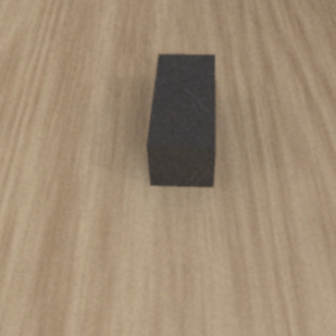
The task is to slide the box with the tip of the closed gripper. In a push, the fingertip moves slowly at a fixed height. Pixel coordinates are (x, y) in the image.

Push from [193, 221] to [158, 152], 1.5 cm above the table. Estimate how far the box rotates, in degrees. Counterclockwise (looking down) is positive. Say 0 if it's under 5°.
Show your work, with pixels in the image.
In the image, it goes mostly up.
The center of mass is at [184, 116].
The push's line passes left of the center of mass.
Pushing up, left of the center of mass, turns it clockwise.
Answer: -22
